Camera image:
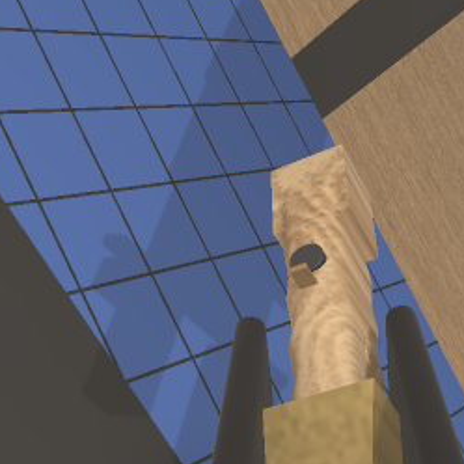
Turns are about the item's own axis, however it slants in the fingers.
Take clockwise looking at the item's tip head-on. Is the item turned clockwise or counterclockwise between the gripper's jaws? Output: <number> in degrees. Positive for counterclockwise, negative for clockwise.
-20
